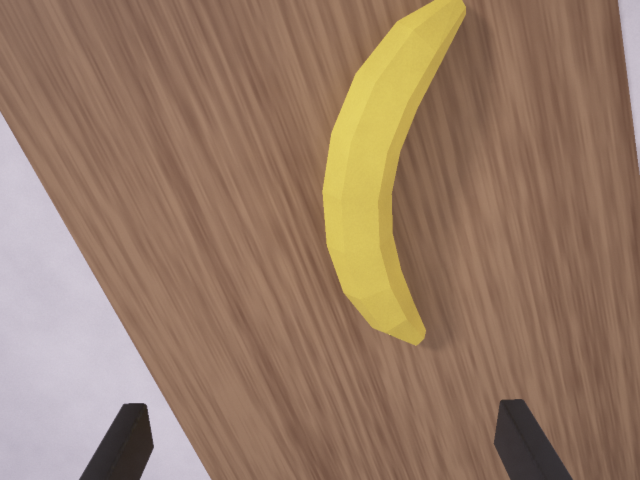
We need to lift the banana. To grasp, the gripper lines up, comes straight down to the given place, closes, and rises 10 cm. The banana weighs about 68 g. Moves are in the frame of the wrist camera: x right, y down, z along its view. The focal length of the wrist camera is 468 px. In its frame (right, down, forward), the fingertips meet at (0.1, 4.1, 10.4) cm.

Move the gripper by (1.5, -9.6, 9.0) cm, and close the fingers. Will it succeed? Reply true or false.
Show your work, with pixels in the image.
Open fingertips: (265, 107) and (451, 105)
Their height above the table: 0.7 cm
Way in: clear.
The fingers overlap it by 1.8 cm from their tips.
Width at the pads: 3.3 cm
Once gripped, the pads press on it about 5° from head-on.
Weight: about 68 g
Center of mass: (376, 192), 3.7 cm horizontally from the middle of where it's gripped
The pads can hold that.
Answer: true

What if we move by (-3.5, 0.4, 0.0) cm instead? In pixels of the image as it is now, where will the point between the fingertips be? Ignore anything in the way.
(164, 441)

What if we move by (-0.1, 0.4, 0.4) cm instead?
(320, 436)

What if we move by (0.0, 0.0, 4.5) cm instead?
(322, 369)

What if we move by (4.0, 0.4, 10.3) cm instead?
(411, 342)
